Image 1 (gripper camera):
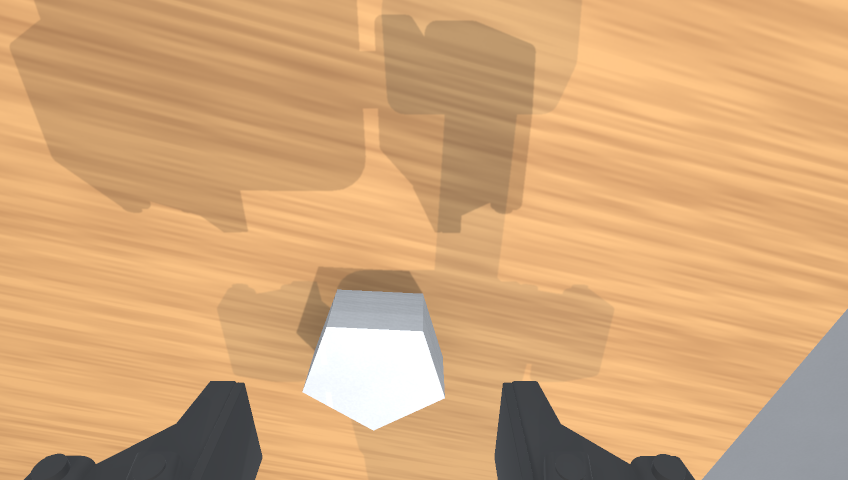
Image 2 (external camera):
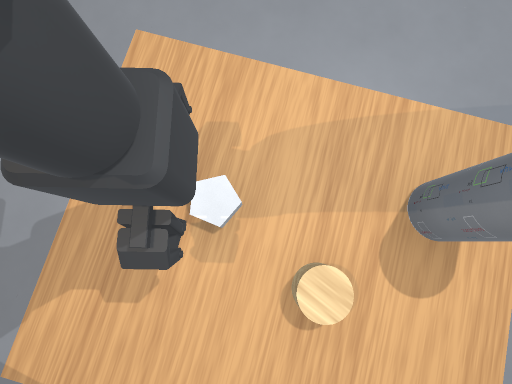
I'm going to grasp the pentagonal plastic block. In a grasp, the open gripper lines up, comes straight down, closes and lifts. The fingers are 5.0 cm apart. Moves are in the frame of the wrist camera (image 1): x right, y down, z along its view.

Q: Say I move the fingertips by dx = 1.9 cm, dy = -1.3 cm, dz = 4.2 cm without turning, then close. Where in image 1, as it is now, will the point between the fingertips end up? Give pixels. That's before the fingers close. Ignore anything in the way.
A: [454, 319]

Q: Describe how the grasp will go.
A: A finger hits the pentagonal plastic block on the way in.

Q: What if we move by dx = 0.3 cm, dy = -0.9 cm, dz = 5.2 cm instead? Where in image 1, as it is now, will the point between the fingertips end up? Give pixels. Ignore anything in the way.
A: [401, 329]

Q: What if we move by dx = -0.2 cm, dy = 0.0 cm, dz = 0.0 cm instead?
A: [366, 420]

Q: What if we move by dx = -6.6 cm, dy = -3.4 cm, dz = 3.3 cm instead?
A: [149, 252]
